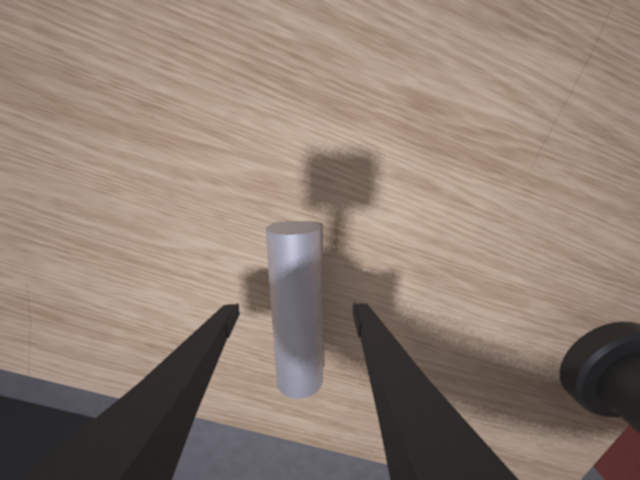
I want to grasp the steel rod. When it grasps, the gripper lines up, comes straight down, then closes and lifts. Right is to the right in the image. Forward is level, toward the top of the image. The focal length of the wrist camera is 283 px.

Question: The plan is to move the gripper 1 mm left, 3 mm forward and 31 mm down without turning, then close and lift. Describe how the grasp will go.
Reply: The fingers miss it, and close on air.

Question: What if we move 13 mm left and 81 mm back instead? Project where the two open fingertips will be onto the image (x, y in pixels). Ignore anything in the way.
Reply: [229, 422] and [327, 420]
